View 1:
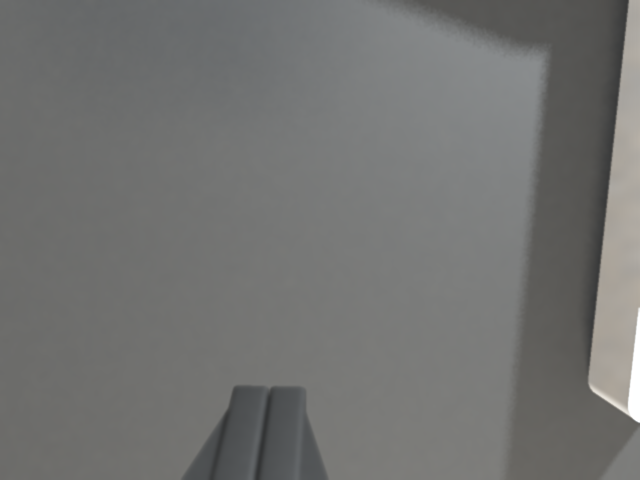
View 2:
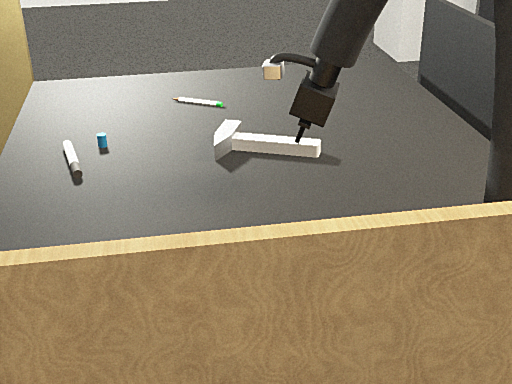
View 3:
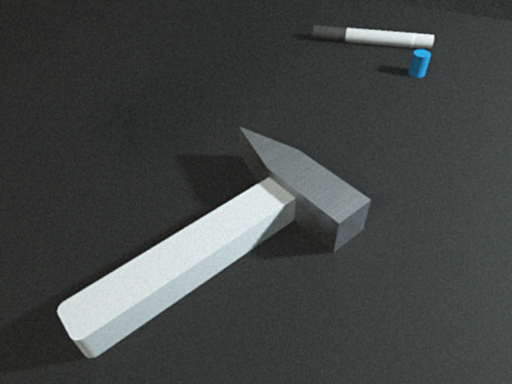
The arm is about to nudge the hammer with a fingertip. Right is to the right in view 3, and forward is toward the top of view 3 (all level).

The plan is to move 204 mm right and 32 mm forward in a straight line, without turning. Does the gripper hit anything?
No.
